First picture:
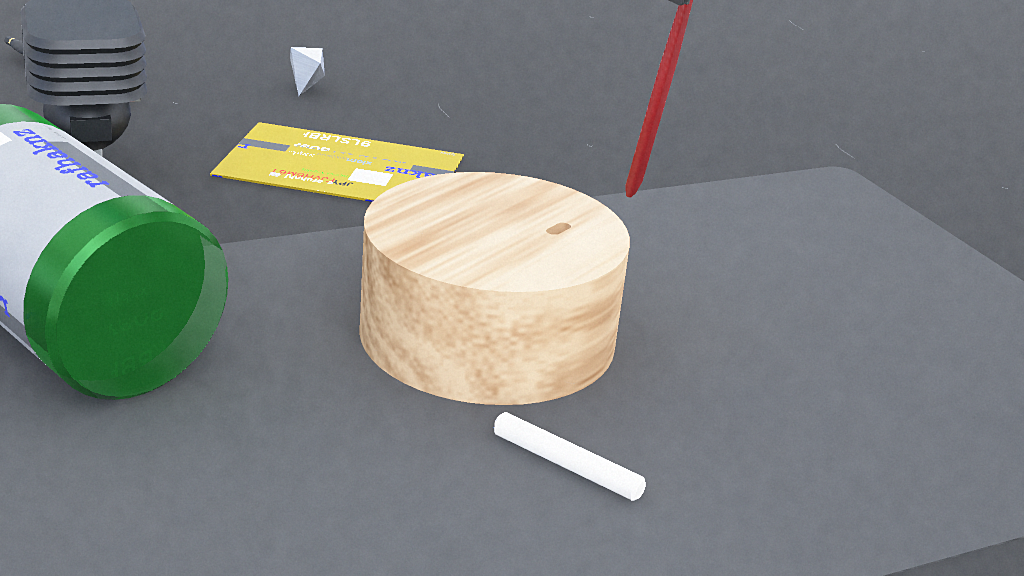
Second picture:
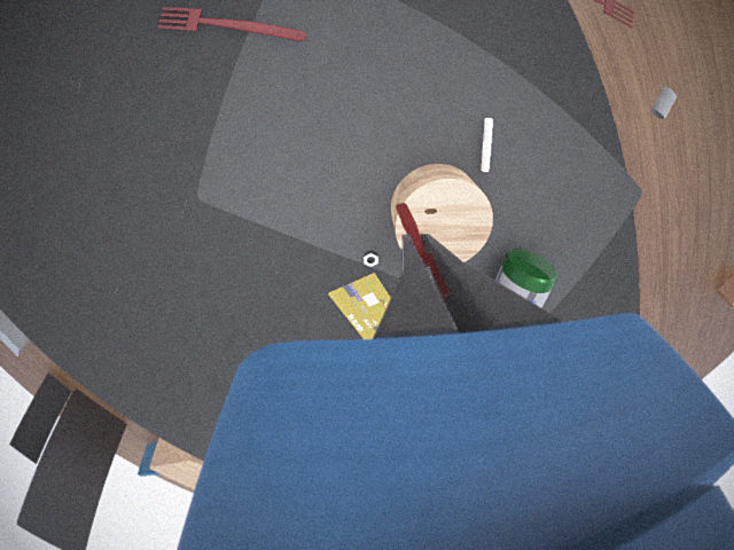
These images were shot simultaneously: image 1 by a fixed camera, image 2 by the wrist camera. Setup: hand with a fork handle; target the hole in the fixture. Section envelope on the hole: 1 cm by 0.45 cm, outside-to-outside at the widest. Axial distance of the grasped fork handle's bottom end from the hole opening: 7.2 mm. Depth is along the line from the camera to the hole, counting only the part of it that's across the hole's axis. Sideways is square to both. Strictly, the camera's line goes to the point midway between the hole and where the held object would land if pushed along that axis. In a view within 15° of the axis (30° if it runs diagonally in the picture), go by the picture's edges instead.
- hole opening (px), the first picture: [558, 228]
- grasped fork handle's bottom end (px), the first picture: [630, 194]
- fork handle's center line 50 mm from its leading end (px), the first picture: [672, 48]
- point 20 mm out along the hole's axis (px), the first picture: [565, 168]
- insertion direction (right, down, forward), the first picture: [-0.09, 0.87, 0.48]
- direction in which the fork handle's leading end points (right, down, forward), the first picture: [-0.20, 0.82, 0.54]
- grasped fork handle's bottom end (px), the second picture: [400, 204]
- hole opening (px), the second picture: [430, 211]
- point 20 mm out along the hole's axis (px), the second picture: [436, 223]
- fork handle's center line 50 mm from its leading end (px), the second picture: [410, 227]
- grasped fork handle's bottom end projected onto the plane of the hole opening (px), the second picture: [399, 200]
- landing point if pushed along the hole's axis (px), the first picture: [628, 214]
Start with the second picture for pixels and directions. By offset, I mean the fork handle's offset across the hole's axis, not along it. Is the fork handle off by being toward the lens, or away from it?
Toward the lens, 18.1 mm.
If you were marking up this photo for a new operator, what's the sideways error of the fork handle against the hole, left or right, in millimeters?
Left, 19.1 mm
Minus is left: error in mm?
-19.1 mm
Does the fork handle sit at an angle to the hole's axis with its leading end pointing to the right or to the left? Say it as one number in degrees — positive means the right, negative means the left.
-3
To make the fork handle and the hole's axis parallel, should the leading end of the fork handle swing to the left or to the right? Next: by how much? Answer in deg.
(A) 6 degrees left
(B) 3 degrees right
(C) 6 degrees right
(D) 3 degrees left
B
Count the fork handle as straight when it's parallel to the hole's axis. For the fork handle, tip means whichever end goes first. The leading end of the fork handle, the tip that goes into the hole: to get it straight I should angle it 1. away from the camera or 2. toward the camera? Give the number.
2
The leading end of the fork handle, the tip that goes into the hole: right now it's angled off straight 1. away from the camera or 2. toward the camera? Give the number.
1
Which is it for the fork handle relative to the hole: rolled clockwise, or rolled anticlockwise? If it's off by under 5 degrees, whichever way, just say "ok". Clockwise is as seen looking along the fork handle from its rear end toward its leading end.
anticlockwise
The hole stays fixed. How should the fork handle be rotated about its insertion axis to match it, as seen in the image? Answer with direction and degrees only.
clockwise 9 degrees
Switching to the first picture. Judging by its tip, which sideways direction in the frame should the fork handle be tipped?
Right
